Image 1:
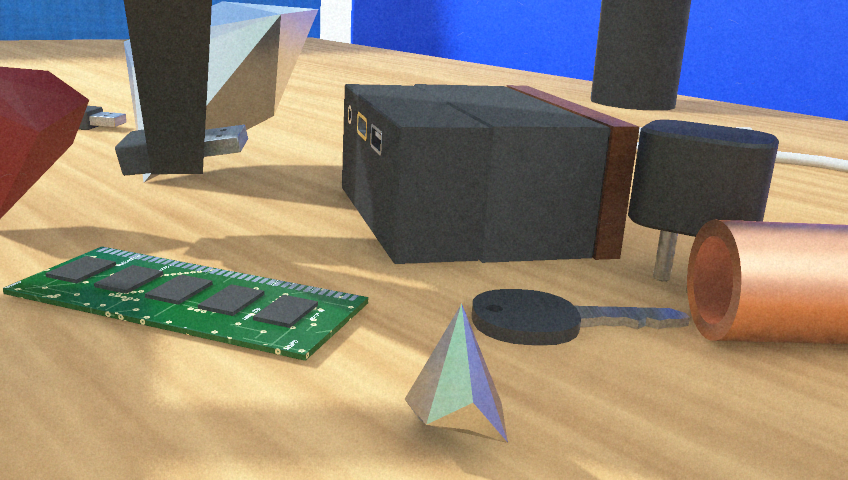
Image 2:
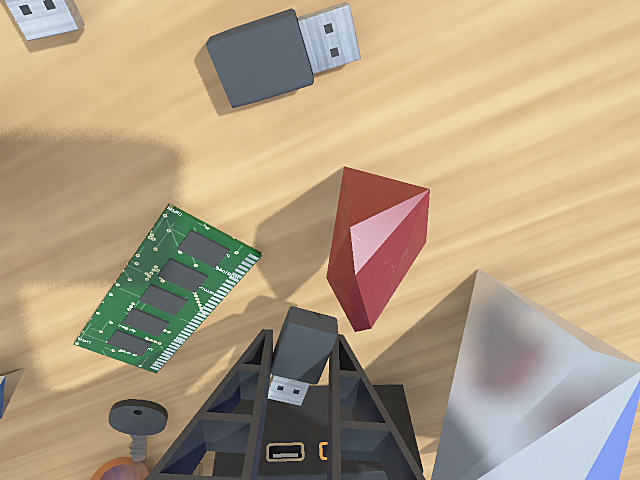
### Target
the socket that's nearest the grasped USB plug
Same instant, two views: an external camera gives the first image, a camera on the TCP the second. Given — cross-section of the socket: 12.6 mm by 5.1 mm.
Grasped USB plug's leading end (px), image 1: (243, 138)
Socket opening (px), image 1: (376, 139)
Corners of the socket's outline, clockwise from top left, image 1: (371, 126), (381, 134), (380, 152), (371, 143)
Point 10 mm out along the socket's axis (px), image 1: (342, 139)
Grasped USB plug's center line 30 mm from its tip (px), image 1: (137, 151)
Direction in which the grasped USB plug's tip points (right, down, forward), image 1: [0.99, -0.12, -0.03]
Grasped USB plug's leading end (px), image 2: (283, 397)
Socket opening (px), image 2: (285, 452)
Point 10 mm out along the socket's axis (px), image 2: (285, 438)
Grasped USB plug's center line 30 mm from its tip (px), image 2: (310, 327)
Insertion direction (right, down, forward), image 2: [-0.07, 0.79, 0.61]
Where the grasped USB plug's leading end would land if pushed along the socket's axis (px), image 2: (282, 453)
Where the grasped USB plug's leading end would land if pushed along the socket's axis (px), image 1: (377, 138)
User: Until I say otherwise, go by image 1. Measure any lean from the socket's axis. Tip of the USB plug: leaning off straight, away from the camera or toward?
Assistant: Toward
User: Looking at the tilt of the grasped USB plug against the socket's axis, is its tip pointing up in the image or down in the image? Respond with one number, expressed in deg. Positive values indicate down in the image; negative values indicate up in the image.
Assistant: -8
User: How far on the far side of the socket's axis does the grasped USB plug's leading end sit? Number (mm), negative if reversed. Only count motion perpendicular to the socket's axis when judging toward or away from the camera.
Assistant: -1
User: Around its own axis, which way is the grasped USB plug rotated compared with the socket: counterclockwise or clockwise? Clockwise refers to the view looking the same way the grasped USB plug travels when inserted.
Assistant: Clockwise
